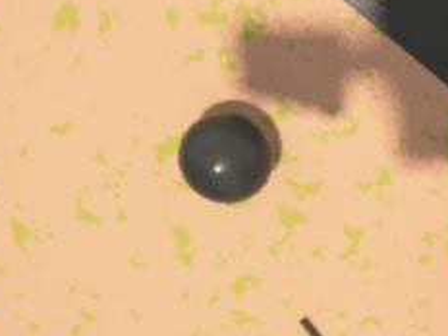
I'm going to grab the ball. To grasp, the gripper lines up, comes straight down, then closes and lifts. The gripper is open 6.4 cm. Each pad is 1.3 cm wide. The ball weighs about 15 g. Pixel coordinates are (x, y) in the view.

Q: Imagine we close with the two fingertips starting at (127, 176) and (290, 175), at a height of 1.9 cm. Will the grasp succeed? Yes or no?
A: Yes
